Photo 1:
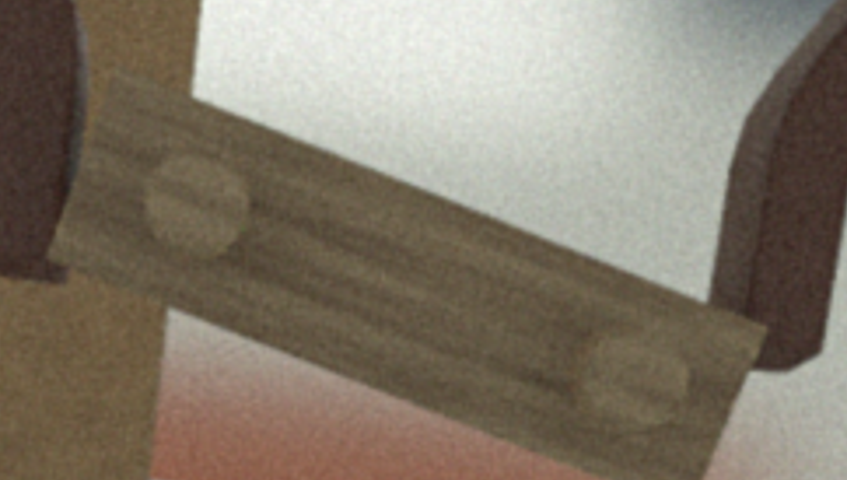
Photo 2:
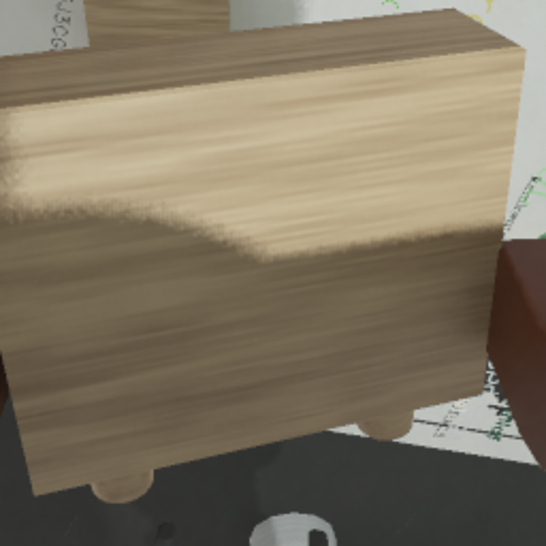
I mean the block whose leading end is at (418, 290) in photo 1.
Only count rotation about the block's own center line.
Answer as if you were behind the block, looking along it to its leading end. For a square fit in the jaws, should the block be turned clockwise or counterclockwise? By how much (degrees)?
14 degrees clockwise
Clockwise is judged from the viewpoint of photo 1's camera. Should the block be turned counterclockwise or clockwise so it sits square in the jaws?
Counterclockwise
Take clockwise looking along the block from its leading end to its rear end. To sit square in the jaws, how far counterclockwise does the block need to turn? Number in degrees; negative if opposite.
14
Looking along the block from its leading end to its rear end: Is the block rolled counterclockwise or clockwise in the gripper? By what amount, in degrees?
14 degrees clockwise
